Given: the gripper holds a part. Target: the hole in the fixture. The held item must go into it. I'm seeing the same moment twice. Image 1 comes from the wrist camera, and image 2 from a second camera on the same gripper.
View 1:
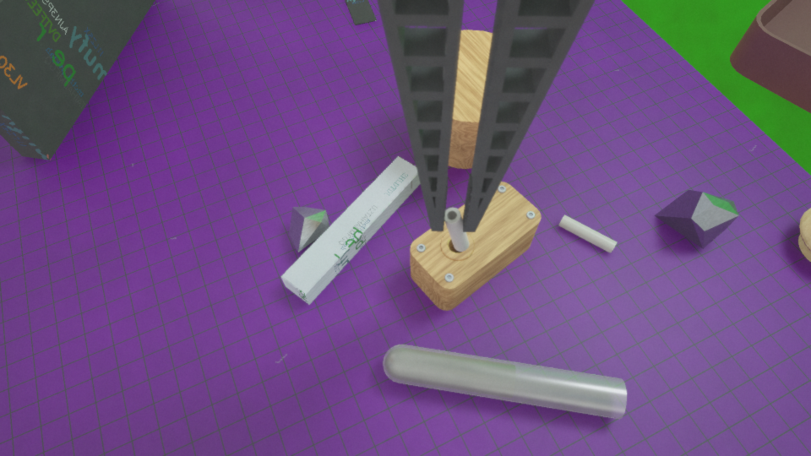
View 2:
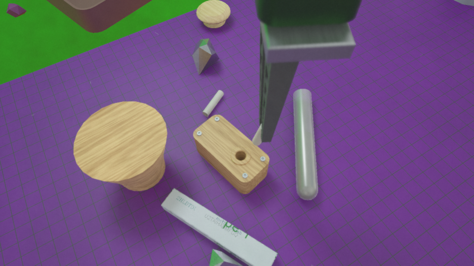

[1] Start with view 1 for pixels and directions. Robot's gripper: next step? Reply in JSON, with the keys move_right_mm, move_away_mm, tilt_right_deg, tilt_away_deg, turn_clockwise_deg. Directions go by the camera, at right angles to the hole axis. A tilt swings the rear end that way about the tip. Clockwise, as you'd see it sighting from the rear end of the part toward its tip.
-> {"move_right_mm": -1.7, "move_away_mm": 11.5, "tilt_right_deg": 10, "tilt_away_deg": 9, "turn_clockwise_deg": 0}
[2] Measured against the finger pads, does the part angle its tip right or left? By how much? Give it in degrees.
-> right, 11 degrees
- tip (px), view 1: (461, 244)
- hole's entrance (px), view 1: (457, 244)
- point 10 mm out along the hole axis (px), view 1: (459, 233)
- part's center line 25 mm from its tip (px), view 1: (453, 220)
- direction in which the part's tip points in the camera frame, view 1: [0.22, 0.39, 0.89]
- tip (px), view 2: (256, 141)
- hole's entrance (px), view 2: (240, 155)
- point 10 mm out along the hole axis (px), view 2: (240, 149)
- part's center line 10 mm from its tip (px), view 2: (259, 136)
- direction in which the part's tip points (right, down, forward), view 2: [-0.13, 0.33, 0.93]
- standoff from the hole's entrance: 21.1 mm
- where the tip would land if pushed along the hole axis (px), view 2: (255, 154)
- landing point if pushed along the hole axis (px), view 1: (457, 266)
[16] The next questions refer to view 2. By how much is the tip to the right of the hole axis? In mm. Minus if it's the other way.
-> 11.5
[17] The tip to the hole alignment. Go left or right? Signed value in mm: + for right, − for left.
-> -11.5
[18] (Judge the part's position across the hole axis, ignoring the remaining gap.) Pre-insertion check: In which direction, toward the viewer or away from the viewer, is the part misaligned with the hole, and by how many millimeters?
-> Away from the viewer, 1.3 mm
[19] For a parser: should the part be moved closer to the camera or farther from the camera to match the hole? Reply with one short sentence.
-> It should be moved closer to the camera.
